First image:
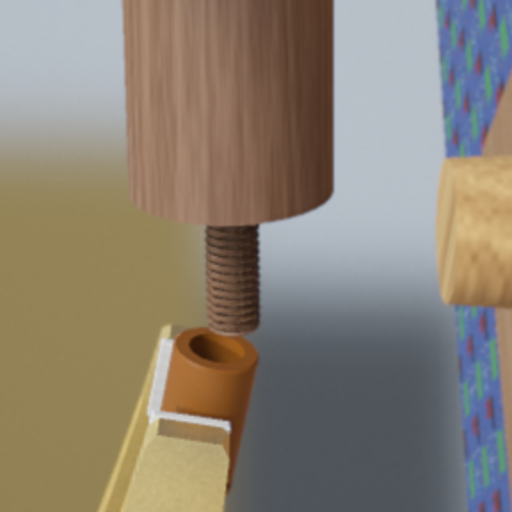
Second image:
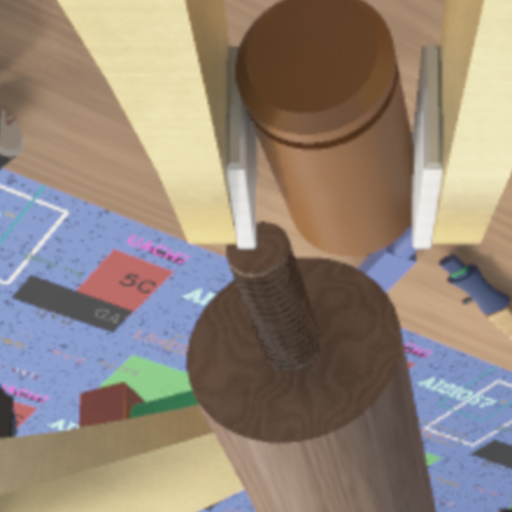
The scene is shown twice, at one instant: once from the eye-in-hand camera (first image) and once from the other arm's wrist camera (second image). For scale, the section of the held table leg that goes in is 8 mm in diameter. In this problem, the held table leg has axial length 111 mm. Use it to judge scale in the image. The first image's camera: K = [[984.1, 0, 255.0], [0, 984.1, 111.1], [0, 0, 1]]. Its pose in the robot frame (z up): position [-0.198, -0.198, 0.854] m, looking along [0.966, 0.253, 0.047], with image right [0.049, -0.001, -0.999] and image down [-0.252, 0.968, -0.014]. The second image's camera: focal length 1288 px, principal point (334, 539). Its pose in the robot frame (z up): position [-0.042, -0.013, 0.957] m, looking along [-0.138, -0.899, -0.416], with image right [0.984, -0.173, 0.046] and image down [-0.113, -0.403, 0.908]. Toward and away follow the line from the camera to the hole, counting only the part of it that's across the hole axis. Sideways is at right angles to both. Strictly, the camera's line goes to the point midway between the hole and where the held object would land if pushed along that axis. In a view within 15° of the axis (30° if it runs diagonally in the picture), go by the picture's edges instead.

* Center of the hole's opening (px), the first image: (216, 348)
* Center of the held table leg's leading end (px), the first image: (233, 324)
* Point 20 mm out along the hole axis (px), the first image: (239, 234)
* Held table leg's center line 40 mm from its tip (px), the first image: (229, 56)
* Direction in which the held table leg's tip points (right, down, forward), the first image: [0.01, 0.97, 0.26]
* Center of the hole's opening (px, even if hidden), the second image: (355, 196)
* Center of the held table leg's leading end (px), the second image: (257, 247)
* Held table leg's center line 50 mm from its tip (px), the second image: (329, 451)
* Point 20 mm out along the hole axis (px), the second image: (379, 275)
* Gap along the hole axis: 11 mm
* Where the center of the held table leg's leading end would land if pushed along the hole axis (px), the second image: (234, 200)
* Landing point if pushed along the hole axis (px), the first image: (219, 392)
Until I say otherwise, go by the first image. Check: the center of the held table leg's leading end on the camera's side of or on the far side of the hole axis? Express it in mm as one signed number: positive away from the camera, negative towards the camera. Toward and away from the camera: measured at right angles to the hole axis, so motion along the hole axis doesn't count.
-13
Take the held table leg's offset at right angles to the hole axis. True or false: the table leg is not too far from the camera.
True
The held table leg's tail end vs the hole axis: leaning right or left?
Left
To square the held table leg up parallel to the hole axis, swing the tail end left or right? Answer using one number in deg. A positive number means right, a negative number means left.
12
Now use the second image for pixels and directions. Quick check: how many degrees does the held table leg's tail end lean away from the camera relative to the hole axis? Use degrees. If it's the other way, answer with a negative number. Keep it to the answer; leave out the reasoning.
-11
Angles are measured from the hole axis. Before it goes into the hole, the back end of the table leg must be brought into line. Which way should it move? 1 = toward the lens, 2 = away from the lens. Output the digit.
2
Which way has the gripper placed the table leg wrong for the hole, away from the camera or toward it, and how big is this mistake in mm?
Away from the camera, 5 mm.
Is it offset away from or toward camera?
Away
